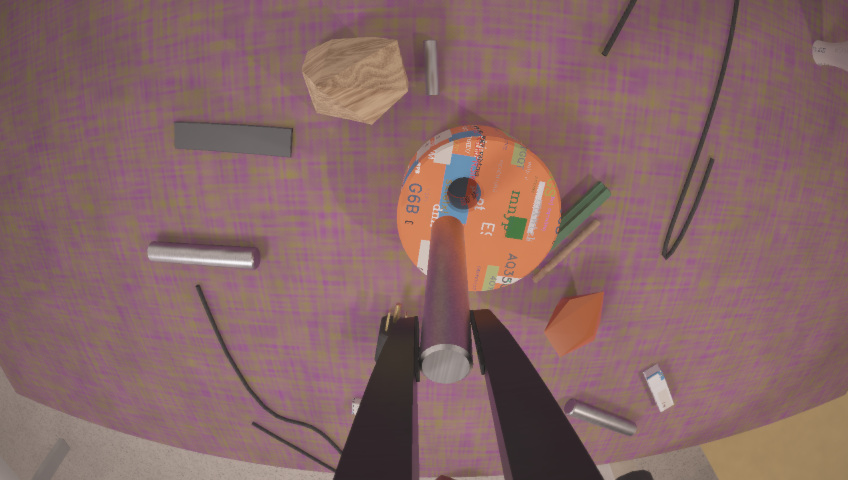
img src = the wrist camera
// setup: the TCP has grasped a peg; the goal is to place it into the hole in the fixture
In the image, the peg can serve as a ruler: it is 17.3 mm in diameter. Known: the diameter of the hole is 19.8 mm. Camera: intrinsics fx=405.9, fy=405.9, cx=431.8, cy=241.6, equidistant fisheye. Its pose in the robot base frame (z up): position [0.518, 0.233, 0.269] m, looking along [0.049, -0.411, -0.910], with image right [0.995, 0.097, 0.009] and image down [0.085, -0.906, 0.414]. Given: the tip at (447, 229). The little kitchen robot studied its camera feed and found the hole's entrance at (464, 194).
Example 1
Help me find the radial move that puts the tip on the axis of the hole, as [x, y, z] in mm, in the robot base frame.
[9.4, 12.8, 0.0]
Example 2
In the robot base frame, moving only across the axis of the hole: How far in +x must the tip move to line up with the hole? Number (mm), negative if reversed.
9.4
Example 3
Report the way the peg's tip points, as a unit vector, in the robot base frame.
[0.04, 0.03, -1.00]
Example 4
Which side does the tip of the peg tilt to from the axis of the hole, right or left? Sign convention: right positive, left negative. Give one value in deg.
3.0
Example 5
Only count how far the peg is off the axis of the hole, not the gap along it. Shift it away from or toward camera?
Toward
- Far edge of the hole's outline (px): (467, 210)
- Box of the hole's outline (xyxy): [447, 177, 481, 210]
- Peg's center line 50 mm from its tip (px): (447, 278)
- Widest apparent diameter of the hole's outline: 34 px
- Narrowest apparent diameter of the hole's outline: 32 px
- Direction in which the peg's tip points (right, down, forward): [0.04, -0.44, 0.90]
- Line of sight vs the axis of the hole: 18.4°
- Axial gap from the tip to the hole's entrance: 24.5 mm
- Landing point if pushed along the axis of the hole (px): (445, 213)
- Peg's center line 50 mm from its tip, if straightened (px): (452, 275)
